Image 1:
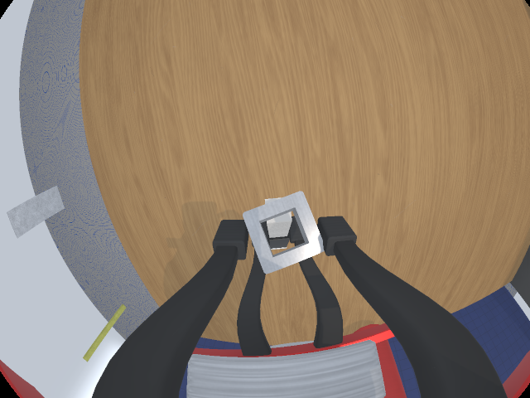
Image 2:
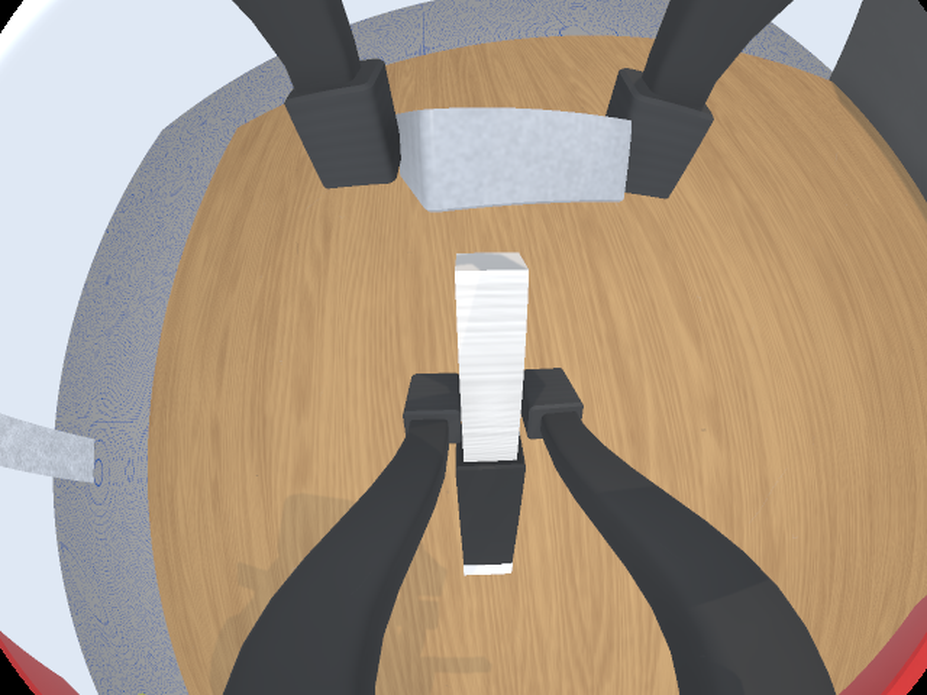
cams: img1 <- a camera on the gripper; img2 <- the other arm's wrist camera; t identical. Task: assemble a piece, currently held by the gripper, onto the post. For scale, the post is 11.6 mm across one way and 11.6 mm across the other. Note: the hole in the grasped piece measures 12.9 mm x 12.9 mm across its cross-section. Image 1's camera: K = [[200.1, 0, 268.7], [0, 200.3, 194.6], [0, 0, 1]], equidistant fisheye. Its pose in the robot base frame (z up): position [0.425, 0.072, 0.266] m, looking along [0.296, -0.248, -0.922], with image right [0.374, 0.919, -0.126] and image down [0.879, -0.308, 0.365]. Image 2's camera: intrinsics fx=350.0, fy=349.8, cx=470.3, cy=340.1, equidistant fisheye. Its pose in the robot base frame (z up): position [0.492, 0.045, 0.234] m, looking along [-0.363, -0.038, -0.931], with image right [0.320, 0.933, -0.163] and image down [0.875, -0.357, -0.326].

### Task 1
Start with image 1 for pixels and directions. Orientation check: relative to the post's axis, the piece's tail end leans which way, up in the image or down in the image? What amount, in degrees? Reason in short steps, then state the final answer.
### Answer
Leading end at (282, 232)
10 mm back along its center line: (284, 232)
If it were straight, that would be at (283, 227)
The difference has a component of 4.8 px down in the image
At about 2.99 px/mm, that's 4.8 / 2.99 = 1.6 mm
Its tail end leans asin(1.6 / 10) = 9° that way, so its leading end points up in the image
Answer: down, 9°
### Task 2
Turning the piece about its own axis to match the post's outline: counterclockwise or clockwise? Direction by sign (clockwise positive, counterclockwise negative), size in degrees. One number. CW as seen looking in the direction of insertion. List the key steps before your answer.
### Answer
Across its leading end, its midline runs from (272, 205) to (293, 259)
Matched to the post, that would run from (280, 204) to (285, 261)
So it's rolled about 16° counterclockwise
Answer: 16
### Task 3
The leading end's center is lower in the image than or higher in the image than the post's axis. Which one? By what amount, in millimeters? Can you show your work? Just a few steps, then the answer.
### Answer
Leading end at (282, 232), post at (278, 209)
Gap along the axis ≈ 13.9 mm
Pushed straight on, it lands at (281, 238)
Its miss has a component of 29.0 px down in the image
Scale that way ≈ 2.15 px/mm
Offset = 29.0 / 2.15 = 13.5 mm
Answer: lower, 13.5 mm
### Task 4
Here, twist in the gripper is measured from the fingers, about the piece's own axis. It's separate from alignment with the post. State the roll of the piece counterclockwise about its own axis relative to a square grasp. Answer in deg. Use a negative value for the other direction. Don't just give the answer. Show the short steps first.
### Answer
Across its leading end, its midline runs from (272, 205) to (293, 259)
Square in the fingers, that would run from (281, 203) to (283, 262)
So it's rolled about 19° counterclockwise
Answer: 19
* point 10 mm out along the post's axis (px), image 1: (278, 202)
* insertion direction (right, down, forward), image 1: [0.03, 0.36, 0.93]
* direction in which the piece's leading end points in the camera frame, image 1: [0.02, 0.21, 0.98]
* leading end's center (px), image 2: (499, 182)
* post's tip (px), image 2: (489, 260)
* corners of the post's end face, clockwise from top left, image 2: (456, 253), (518, 252), (529, 269), (454, 271)
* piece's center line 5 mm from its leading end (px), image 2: (499, 143)
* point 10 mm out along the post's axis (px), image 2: (489, 202)
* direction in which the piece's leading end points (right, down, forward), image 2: [0.02, 0.80, 0.61]
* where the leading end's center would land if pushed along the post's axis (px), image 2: (499, 286)
